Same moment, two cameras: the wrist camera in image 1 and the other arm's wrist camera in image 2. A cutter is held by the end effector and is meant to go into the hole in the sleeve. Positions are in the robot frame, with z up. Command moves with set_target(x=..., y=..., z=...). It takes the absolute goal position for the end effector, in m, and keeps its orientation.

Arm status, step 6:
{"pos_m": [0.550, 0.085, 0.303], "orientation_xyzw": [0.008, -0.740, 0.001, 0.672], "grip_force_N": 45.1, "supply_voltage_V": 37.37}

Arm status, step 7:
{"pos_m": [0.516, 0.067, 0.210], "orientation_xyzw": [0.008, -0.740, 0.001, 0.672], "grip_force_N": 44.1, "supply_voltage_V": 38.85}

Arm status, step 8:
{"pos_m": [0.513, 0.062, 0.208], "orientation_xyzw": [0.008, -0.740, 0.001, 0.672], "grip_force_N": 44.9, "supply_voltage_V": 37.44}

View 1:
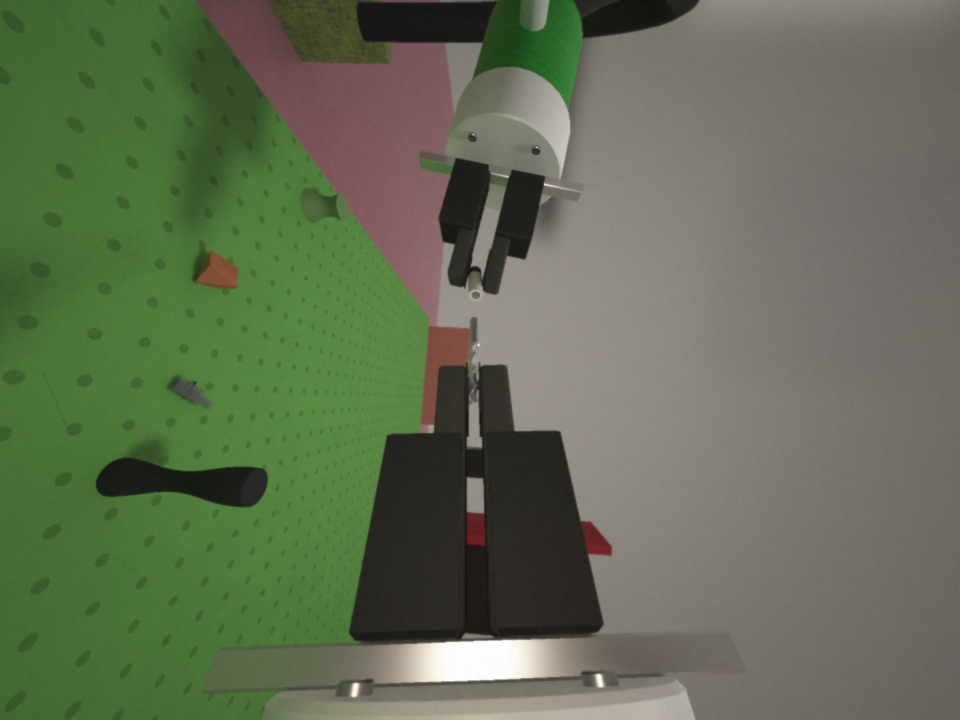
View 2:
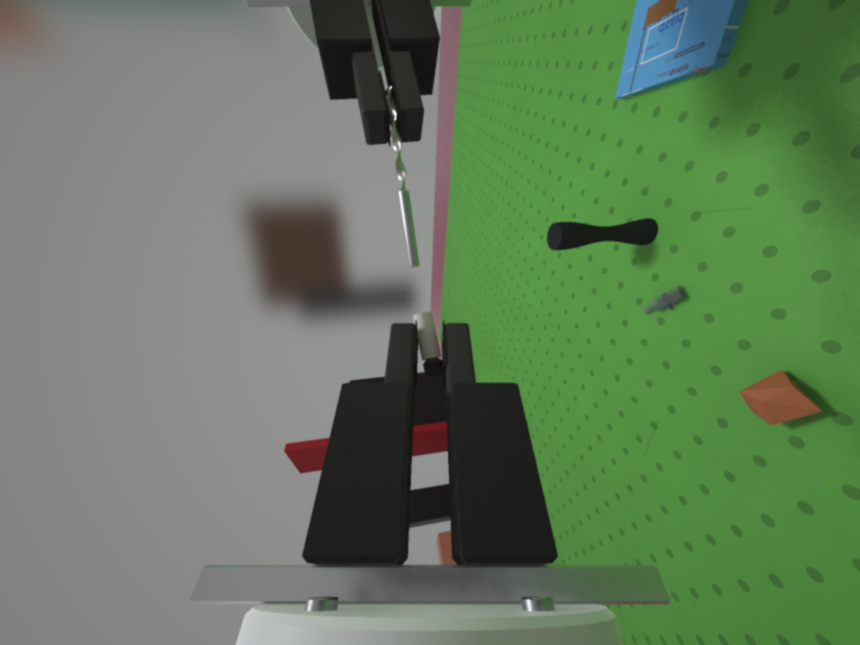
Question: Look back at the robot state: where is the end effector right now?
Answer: [0.513, 0.062, 0.208]
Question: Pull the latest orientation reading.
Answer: [0.008, -0.740, 0.001, 0.672]
